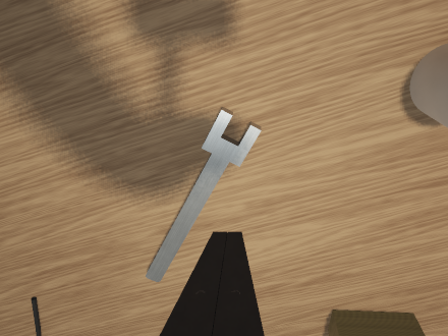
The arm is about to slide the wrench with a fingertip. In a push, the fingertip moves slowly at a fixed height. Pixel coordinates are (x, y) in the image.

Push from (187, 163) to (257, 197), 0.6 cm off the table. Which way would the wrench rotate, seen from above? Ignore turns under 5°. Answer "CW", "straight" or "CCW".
CW
